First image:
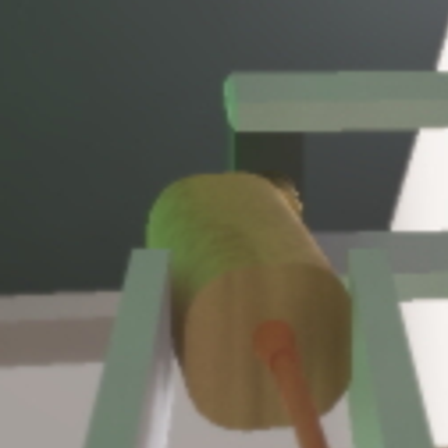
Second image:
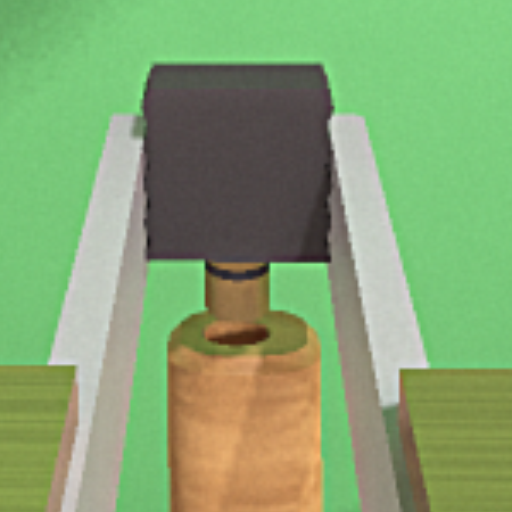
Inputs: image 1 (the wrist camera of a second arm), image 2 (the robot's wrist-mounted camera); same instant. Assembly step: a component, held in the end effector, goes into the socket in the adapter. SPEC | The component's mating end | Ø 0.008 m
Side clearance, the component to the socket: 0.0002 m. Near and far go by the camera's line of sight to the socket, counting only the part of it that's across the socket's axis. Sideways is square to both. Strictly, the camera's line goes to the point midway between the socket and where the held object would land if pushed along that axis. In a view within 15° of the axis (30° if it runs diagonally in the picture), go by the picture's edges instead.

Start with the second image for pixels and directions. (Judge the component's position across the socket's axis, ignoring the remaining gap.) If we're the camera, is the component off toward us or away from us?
toward us
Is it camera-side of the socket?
Yes.
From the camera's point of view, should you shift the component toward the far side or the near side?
The far side
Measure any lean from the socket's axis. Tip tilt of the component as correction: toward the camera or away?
As correction, the tip should be tilted 8° toward the camera.
